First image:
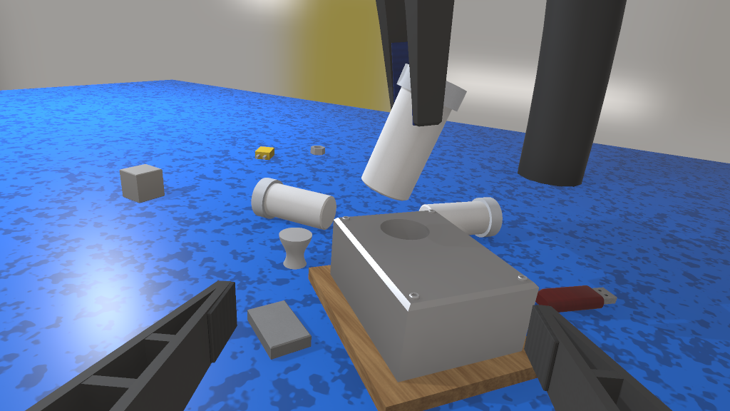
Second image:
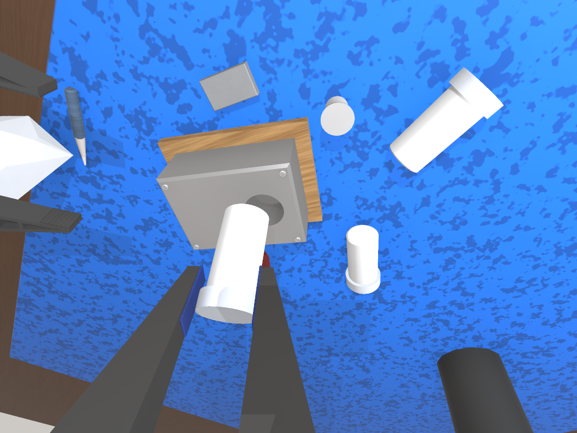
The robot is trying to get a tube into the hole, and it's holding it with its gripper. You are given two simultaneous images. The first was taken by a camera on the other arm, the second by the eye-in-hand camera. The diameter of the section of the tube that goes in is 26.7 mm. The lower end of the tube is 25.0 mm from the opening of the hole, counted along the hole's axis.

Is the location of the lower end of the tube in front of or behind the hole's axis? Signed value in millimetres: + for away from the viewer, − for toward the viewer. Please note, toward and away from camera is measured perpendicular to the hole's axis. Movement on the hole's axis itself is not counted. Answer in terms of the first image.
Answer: -10.1

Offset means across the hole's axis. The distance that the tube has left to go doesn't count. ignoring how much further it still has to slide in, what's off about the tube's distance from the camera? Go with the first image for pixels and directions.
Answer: it's too close

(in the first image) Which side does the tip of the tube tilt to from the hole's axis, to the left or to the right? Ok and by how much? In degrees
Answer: 18° left

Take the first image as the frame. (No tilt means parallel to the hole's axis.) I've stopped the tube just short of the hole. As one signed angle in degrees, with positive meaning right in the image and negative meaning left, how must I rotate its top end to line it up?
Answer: -18°

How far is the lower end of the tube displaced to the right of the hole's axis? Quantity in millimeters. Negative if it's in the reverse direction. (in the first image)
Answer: -13.4

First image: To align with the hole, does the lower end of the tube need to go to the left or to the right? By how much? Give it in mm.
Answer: 13.4 mm right

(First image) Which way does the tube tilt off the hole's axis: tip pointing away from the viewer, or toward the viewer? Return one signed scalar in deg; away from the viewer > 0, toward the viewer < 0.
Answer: -5

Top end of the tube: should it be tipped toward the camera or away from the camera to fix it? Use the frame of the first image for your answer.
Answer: toward
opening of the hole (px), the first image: (404, 228)
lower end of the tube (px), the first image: (384, 189)
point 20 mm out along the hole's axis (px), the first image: (409, 195)
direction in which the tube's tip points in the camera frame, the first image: [-0.40, 0.87, 0.29]
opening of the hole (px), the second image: (264, 210)
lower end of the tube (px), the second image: (247, 215)
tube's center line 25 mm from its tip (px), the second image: (239, 252)
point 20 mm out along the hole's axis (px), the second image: (259, 229)
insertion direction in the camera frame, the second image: [0.09, -0.64, 0.76]
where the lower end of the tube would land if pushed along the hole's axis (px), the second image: (254, 191)
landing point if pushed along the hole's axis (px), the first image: (379, 233)
